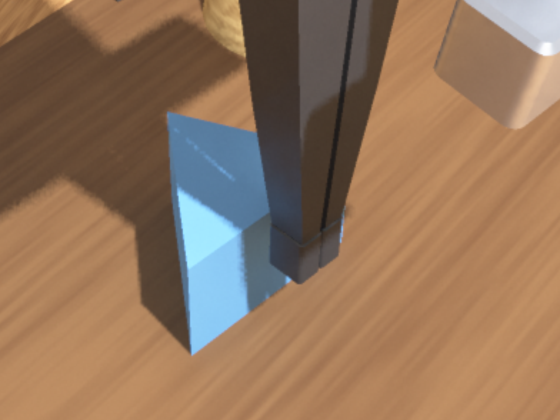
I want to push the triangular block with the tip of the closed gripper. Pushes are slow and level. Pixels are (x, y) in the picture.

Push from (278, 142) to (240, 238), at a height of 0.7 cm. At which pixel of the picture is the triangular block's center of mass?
(235, 220)

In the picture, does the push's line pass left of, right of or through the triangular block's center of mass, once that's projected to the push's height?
Through it

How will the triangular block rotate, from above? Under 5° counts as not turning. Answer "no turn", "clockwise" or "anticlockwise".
no turn
